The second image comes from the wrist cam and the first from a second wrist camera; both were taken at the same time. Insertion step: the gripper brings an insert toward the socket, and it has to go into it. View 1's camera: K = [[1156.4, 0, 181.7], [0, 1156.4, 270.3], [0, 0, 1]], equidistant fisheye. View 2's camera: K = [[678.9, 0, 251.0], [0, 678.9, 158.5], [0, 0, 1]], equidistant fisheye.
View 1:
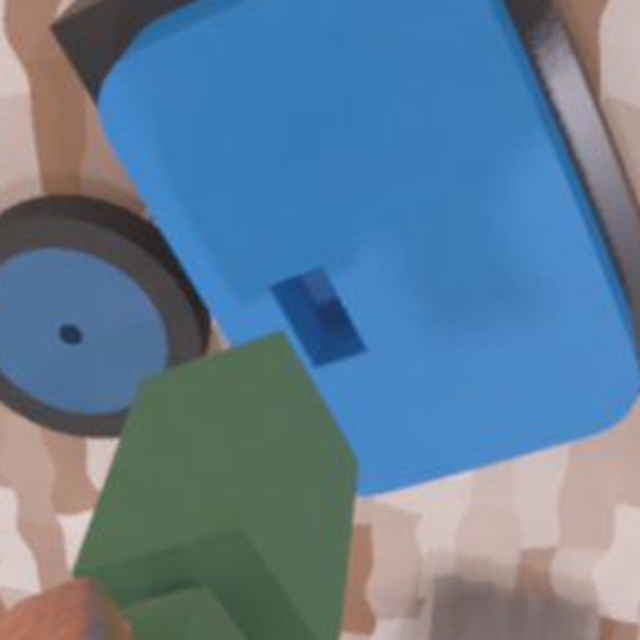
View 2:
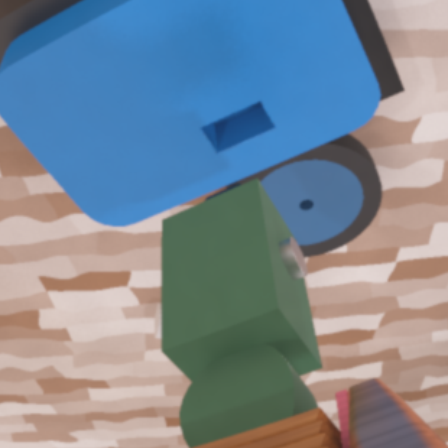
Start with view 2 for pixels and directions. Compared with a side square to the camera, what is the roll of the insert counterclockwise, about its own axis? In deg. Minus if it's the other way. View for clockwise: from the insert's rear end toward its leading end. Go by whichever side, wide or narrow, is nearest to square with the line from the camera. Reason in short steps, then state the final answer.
Across its leading end, its midline runs from [211, 203] to [243, 189]
Square to the camera, that would run from [209, 198] to [244, 194]
So it's rolled about 22° counterclockwise
Answer: 22
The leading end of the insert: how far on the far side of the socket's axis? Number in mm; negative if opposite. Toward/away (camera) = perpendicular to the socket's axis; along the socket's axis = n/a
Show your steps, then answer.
View 2: leading end at [227, 196], socket at [238, 128]
View 1: leading end at [263, 367], socket at [318, 320]
Let g be the gap along the axis, d the offset away from view 2's camera, and s the offset to the right in view 2
s ≈ -4.5 mm
In view 2 it looks 14.6 mm out along the axis: 0.6 g + 0.8 d + 0.02 s = 14.6
In view 1 it looks -5.7 mm across the axis (right is positive): -0.96 d + 0.27 s = -5.7
Solving: g = 18.3 mm, d = 4.7 mm
Answer: 4.7
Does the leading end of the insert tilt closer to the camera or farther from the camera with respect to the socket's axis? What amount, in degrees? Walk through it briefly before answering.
If it were straight, the insert would be seen about 42° from end-on
It's seen about 40° from end-on
Its rear end leans 42 - 40 = 2° closer to the camera, so its leading end points farther from the camera
Answer: 2° farther
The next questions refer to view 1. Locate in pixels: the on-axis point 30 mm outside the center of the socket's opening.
[286, 450]
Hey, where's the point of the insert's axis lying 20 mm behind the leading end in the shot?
[241, 464]
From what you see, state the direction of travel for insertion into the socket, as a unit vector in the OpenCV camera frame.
[0.23, -0.52, 0.83]
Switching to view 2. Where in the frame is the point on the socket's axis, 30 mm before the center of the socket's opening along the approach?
[250, 215]
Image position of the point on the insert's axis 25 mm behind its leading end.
[235, 277]
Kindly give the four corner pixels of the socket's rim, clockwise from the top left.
[200, 128], [260, 102], [275, 128], [217, 153]
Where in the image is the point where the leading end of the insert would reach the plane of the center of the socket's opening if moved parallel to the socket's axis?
[221, 145]
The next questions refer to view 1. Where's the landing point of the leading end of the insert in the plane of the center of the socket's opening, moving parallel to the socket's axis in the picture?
[284, 294]
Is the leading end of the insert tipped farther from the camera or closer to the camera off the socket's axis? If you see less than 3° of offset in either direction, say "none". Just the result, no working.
none
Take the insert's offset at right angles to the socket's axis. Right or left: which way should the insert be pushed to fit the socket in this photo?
It should be pushed to the right.
